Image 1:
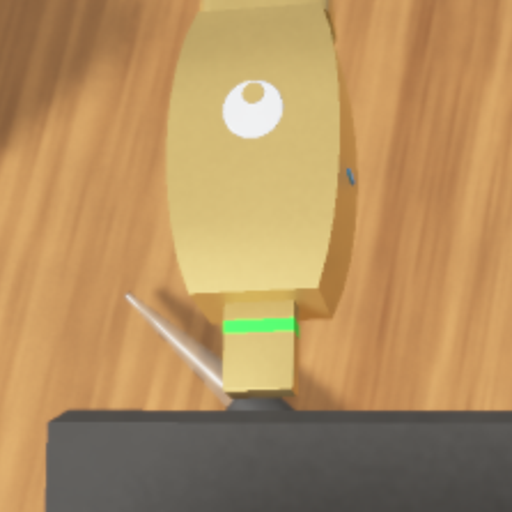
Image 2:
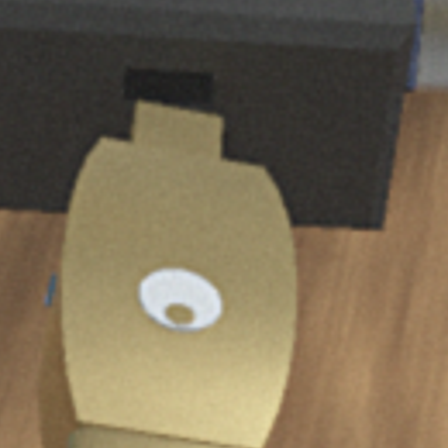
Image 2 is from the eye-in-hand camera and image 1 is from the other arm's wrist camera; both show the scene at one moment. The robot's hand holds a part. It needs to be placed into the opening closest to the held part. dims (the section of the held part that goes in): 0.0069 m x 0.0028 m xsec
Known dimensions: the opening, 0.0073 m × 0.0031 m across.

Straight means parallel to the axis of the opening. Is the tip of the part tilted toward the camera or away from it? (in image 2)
toward

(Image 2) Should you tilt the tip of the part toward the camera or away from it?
away

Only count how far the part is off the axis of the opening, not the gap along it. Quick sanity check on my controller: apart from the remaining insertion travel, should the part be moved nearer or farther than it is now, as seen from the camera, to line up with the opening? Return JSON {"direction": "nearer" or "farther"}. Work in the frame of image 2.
{"direction": "nearer"}

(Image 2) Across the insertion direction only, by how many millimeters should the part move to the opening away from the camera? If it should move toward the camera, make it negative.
-1.1 mm

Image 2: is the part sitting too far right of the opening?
yes

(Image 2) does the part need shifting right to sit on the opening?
no

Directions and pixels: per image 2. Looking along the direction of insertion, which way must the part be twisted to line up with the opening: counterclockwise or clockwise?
counterclockwise
